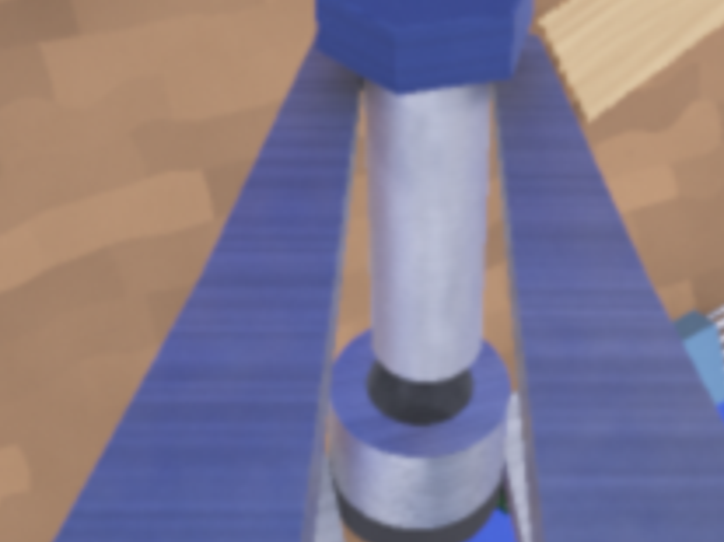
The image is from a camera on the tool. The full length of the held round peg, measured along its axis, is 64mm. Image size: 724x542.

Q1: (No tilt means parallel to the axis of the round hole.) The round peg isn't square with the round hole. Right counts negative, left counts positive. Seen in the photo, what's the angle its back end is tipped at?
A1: 2°
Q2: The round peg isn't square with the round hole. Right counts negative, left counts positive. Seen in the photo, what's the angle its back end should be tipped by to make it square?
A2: -2°
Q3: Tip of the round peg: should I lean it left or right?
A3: Left.
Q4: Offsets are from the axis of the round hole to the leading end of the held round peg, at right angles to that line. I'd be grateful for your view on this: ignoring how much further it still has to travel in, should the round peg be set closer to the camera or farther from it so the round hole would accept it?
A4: farther
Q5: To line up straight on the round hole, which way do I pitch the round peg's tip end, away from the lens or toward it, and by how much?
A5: Toward the lens, 2°
